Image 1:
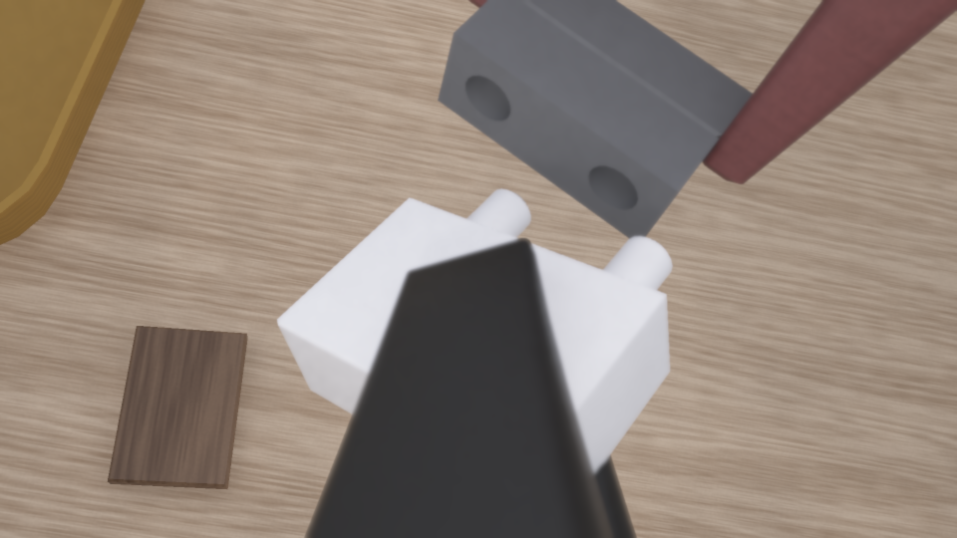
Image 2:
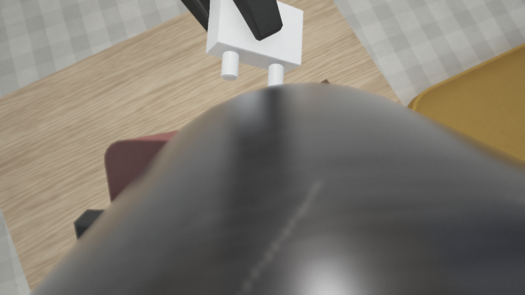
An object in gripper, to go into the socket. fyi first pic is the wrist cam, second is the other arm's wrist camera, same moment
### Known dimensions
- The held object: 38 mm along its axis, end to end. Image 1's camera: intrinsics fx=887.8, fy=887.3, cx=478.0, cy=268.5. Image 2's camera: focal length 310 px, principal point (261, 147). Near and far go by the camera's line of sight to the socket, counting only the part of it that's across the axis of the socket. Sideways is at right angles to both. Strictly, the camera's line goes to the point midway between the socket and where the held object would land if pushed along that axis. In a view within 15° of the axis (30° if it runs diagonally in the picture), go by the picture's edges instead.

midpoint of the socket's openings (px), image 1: (549, 142)
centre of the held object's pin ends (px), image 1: (578, 229)
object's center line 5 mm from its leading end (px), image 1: (559, 250)
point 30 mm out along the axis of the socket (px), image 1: (427, 281)
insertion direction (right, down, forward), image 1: [0.58, -0.68, 0.45]
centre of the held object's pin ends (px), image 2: (253, 83)
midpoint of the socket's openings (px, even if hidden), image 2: (278, 104)
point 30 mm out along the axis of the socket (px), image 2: (278, 41)
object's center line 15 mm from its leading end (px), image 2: (255, 51)
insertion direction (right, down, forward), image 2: [-0.01, 0.99, -0.17]
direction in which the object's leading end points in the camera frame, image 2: [-0.05, 0.99, -0.11]
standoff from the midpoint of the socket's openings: 9.3 mm
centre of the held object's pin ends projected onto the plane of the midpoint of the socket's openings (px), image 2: (252, 103)
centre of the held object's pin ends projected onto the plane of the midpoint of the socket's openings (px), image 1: (612, 187)
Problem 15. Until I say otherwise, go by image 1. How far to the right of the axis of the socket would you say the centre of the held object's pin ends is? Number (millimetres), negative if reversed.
11.3
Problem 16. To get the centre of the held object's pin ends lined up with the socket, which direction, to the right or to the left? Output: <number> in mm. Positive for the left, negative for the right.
11.3
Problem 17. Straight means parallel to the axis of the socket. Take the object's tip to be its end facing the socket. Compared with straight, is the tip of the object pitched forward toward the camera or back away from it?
The tip is pitched back away from the camera.
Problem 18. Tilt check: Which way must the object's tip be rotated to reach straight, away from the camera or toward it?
The tip must be rotated 3° toward the camera.
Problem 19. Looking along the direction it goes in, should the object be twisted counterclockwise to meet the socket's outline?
No.
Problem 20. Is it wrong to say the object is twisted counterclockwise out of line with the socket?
No
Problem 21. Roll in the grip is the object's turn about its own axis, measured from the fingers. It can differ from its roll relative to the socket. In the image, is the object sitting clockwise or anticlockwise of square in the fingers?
clockwise
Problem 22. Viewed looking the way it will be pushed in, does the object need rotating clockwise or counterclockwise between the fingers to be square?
counterclockwise
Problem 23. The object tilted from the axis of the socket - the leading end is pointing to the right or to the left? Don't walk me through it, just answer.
right
